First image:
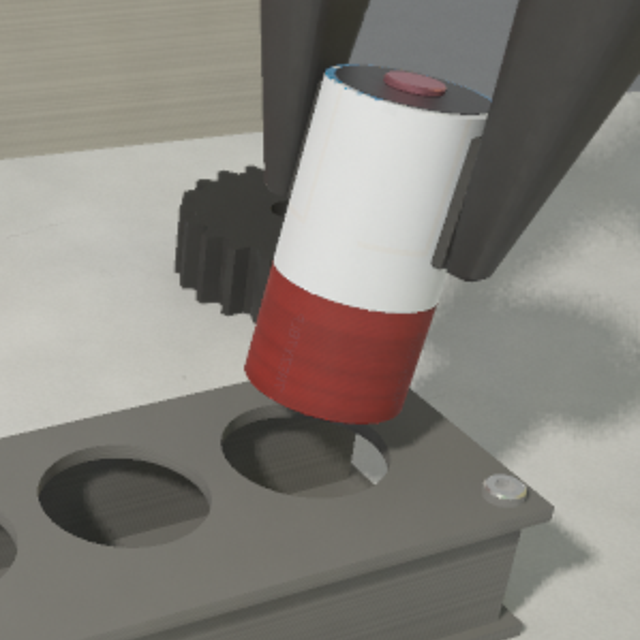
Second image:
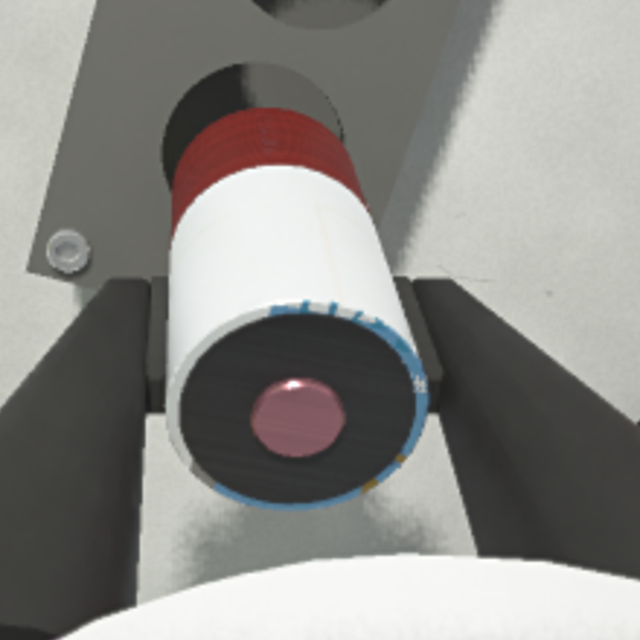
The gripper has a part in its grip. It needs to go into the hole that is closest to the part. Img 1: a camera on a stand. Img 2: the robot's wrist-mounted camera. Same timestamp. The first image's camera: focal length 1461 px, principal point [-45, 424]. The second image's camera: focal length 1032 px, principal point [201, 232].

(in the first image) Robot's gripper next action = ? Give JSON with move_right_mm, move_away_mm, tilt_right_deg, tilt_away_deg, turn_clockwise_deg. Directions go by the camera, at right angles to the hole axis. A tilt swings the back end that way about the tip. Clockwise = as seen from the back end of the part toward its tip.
{"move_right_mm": -1.3, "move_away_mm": -3.0, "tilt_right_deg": -7, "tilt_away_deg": -8, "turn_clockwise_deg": 0}
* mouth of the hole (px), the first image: [304, 448]
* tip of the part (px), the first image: [322, 387]
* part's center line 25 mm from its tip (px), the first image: [365, 245]
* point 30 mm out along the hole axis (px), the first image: [328, 289]
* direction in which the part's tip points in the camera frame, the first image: [-0.15, 0.87, 0.47]
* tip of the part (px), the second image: [264, 192]
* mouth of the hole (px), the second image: [253, 154]
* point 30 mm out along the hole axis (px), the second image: [273, 208]
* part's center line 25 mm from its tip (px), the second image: [277, 283]
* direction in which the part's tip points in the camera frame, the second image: [-0.01, -0.47, 0.88]
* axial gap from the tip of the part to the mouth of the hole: 10.6 mm
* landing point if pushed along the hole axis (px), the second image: [258, 174]
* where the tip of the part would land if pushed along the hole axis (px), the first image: [314, 440]
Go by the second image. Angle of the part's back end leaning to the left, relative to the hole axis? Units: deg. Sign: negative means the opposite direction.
1
